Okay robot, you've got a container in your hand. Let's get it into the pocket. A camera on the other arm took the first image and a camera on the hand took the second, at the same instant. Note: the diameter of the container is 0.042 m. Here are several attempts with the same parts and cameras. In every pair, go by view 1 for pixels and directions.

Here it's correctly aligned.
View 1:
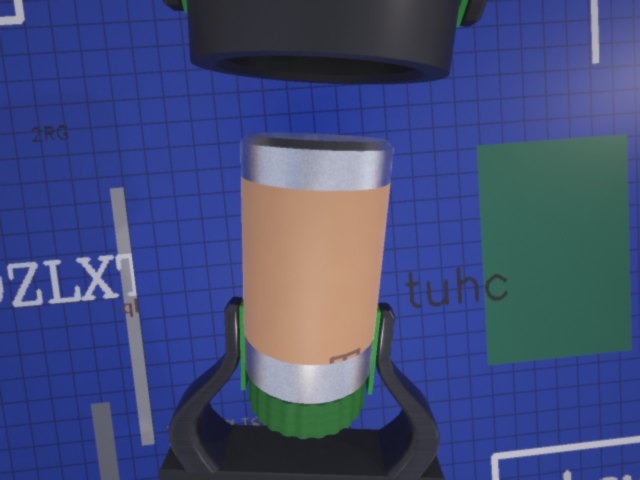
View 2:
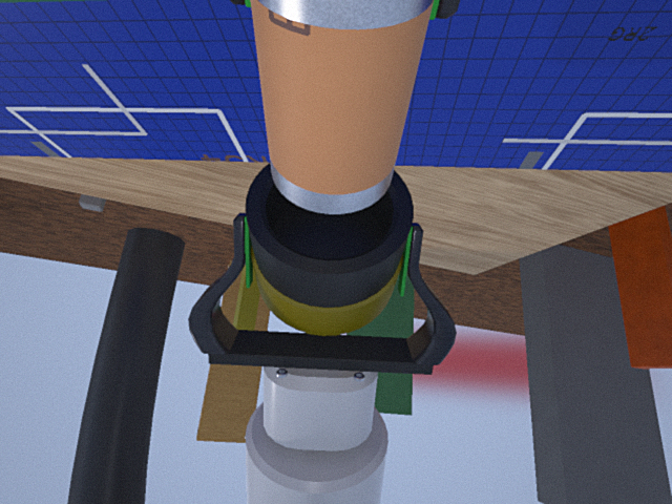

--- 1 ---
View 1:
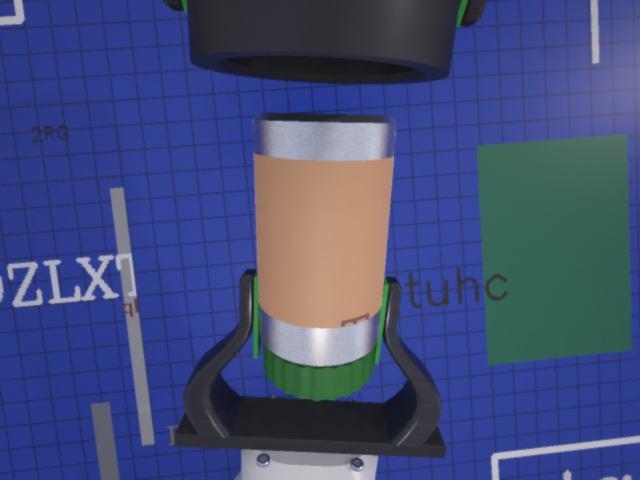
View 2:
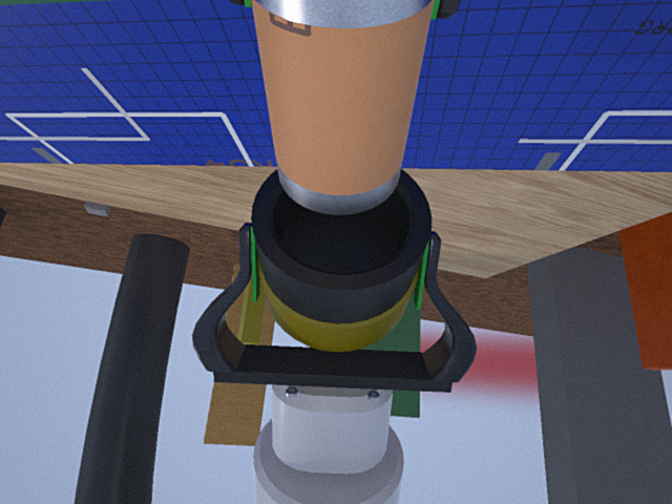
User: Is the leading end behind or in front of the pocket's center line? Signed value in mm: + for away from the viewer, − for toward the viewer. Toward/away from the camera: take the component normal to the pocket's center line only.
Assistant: 8.8

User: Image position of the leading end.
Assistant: (324, 114)

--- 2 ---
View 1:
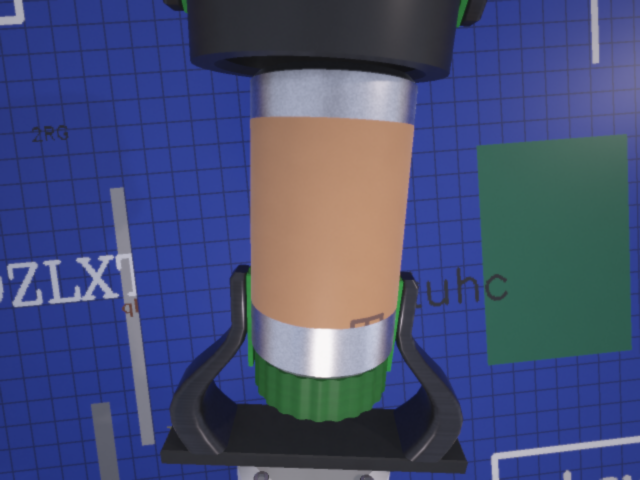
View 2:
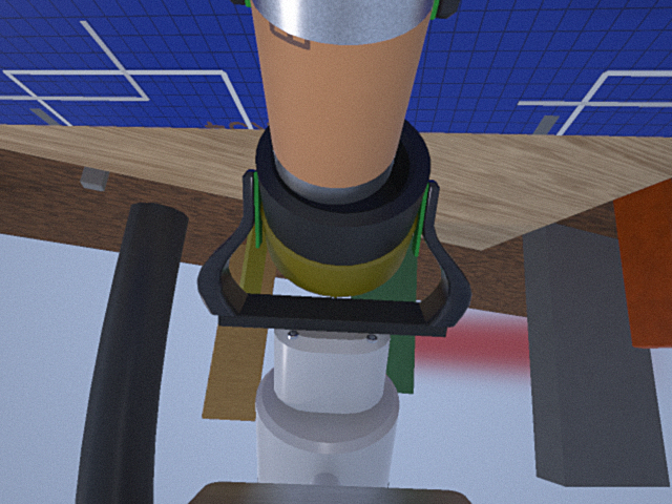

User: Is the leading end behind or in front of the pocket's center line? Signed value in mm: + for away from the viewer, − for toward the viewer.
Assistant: -3.9

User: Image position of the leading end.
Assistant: (334, 78)

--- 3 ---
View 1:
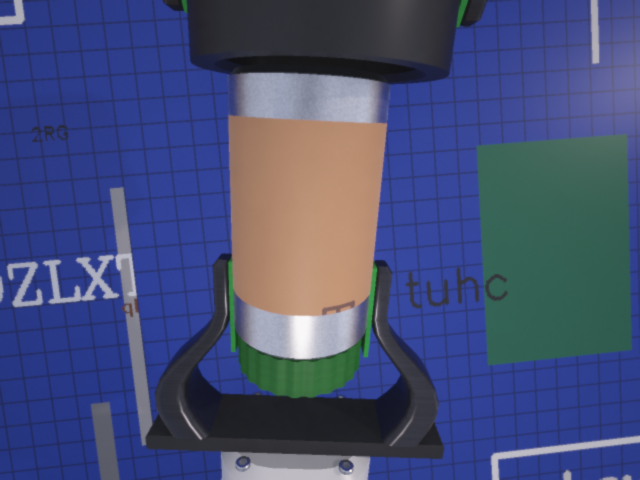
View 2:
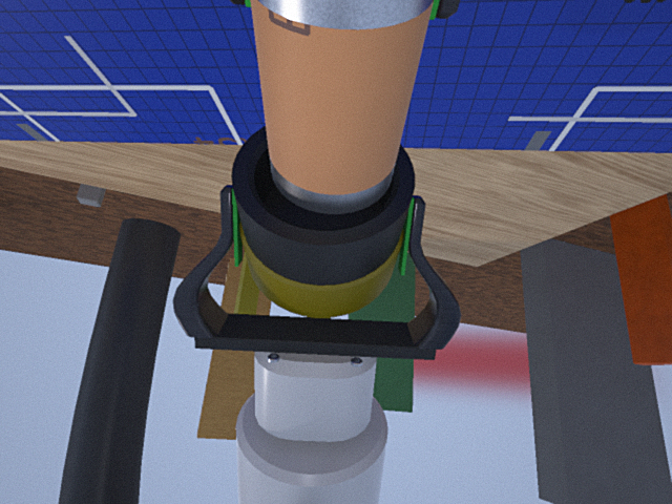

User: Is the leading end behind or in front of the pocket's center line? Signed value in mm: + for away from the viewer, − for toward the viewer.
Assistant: -1.2

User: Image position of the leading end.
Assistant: (309, 74)

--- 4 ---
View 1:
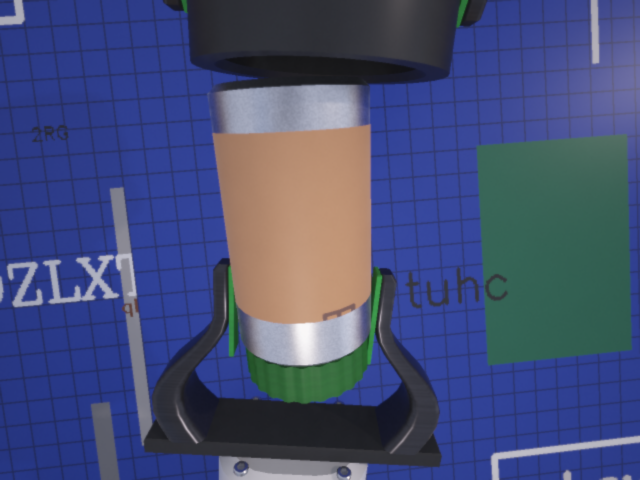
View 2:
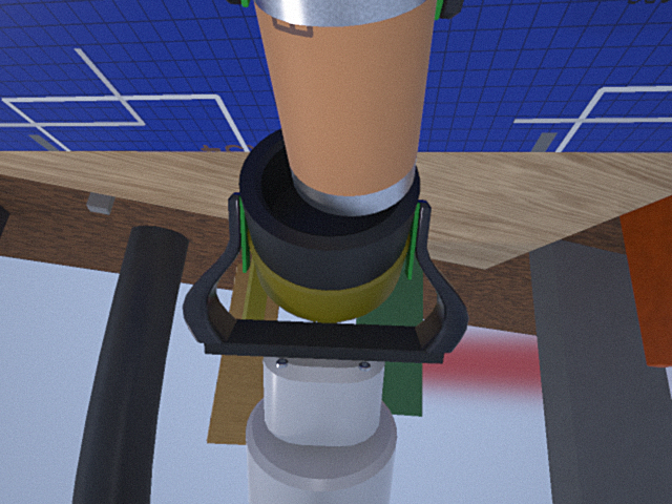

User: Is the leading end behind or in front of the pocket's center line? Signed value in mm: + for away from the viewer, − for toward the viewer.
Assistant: -1.3

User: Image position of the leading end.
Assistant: (288, 83)
